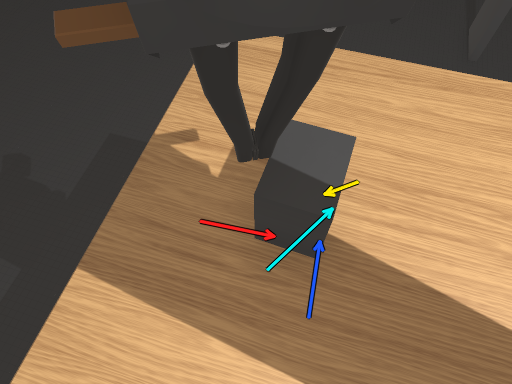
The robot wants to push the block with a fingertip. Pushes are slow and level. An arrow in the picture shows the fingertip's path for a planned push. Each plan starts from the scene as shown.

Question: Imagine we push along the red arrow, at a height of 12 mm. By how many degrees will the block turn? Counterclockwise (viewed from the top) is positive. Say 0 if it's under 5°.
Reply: 35

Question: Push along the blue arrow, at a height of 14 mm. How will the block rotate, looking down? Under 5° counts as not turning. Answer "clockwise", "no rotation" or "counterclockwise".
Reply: counterclockwise
